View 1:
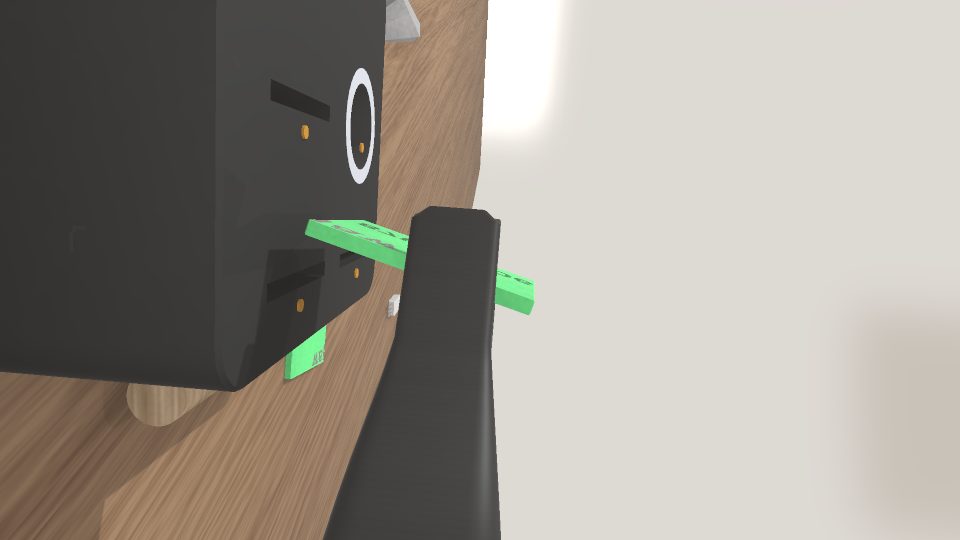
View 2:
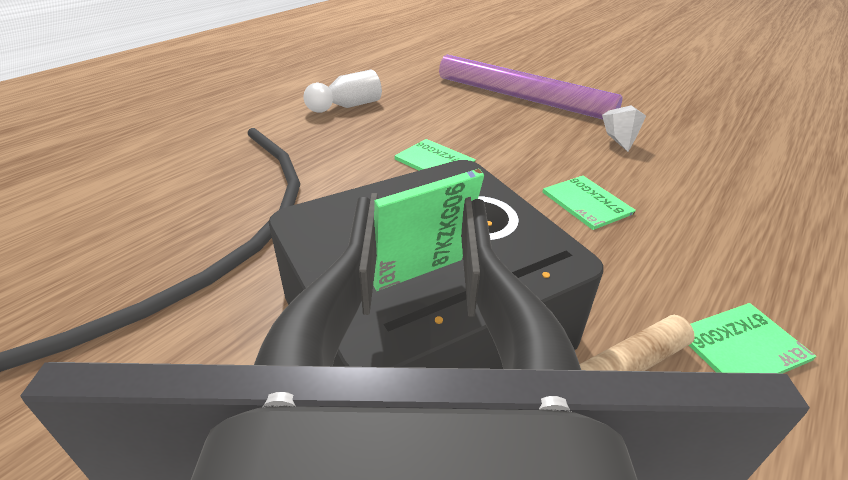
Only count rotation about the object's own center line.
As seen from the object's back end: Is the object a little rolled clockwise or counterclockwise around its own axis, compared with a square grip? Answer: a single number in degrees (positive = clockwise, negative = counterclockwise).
-27
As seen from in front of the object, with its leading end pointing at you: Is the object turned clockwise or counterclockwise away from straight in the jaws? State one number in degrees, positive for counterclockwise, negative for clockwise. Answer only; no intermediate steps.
-27
